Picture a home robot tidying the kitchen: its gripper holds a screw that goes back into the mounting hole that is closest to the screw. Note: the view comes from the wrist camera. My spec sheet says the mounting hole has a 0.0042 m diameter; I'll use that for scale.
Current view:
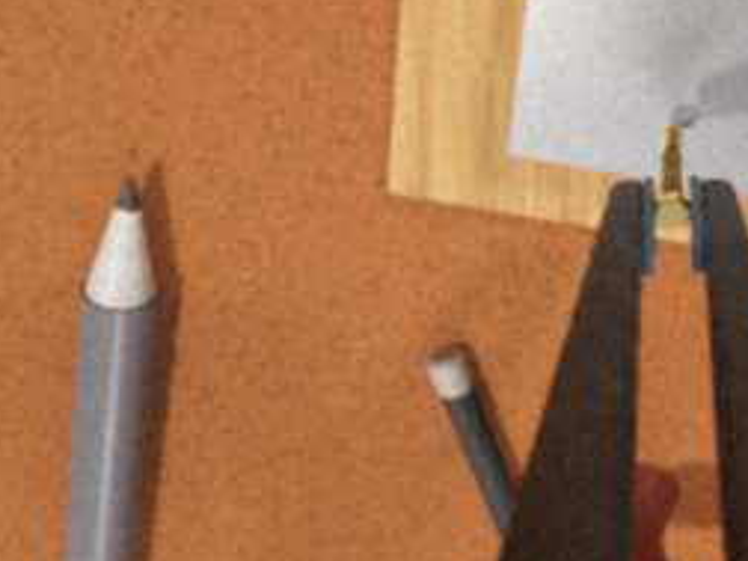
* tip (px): (671, 132)
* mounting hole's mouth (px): (684, 116)
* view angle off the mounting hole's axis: 24°
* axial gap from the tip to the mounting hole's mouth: 6 mm
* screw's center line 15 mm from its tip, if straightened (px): (672, 177)
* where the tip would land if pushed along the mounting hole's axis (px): (671, 117)

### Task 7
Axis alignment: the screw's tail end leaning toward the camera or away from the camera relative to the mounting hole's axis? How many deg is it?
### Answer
0°
